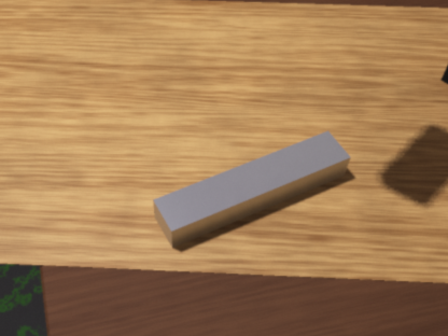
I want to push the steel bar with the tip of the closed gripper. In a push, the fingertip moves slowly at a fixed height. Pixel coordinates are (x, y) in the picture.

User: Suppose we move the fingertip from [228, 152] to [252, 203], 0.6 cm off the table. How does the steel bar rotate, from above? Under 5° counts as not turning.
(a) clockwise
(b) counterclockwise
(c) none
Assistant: b
